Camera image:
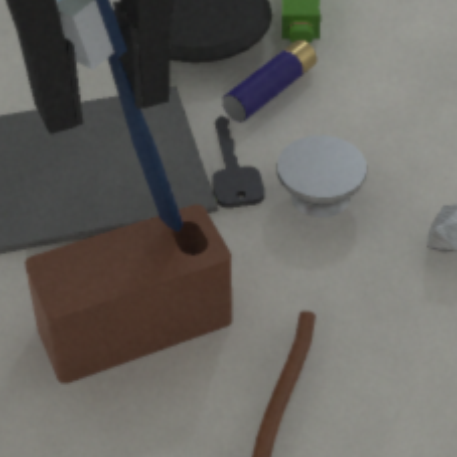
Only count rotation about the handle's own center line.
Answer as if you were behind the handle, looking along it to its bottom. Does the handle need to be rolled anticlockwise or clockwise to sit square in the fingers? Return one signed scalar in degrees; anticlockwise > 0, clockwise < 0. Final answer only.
-25

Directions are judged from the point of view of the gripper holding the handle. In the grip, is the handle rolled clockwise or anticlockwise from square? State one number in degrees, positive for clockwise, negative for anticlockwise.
-25
